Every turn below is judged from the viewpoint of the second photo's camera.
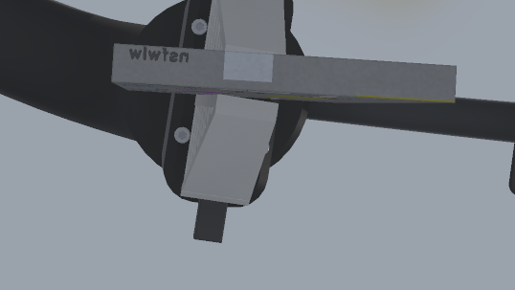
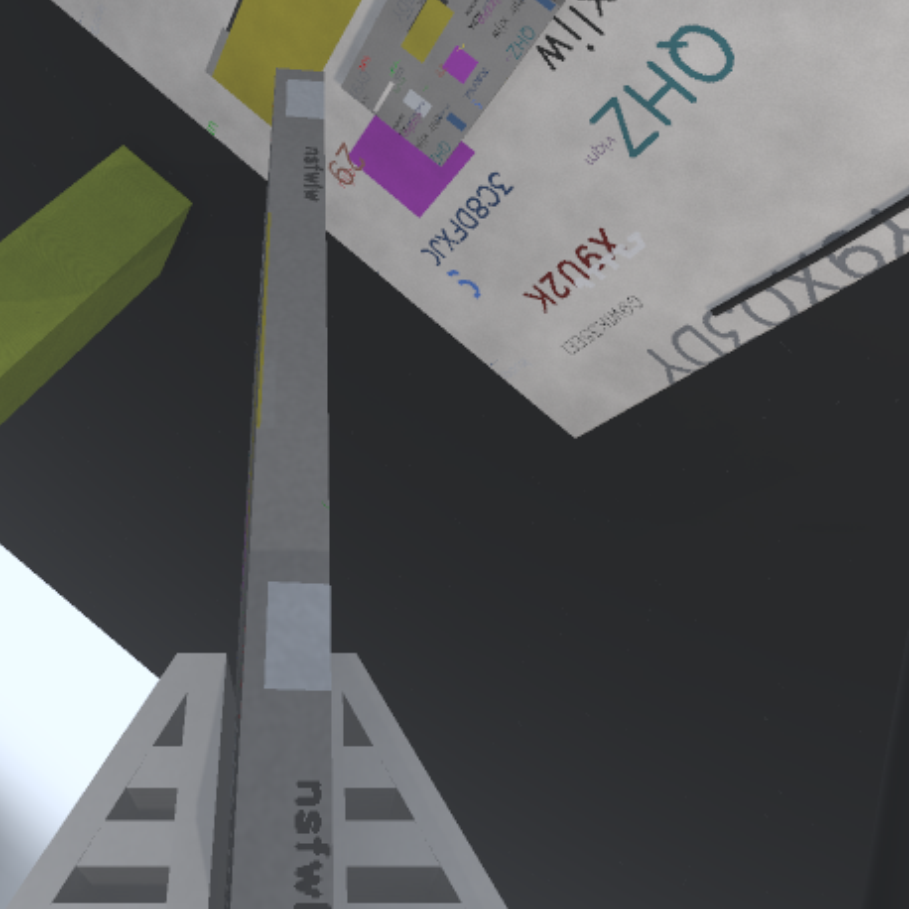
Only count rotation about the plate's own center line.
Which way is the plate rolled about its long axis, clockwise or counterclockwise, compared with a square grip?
clockwise
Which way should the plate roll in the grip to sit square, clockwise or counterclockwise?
counterclockwise
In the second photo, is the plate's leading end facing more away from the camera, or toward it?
away
